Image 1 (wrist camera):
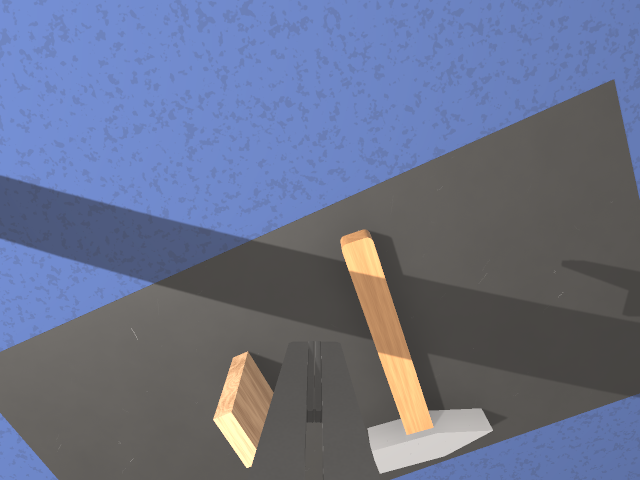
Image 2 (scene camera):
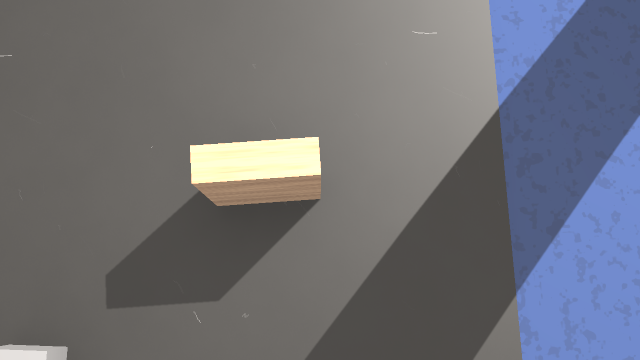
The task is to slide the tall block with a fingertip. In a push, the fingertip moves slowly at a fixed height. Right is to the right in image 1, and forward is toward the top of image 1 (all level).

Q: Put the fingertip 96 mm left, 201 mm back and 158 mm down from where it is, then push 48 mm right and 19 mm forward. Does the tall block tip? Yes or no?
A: Yes
